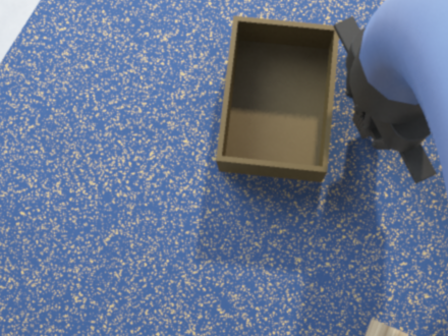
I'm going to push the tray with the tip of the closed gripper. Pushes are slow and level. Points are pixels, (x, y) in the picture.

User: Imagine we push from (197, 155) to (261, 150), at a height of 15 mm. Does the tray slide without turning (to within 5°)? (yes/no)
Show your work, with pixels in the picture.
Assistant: In the picture, it goes mostly right.
The center of mass is at (278, 102).
The push's line passes below the center of mass.
Pushing right, below the center of mass, turns it counterclockwise.
Answer: no
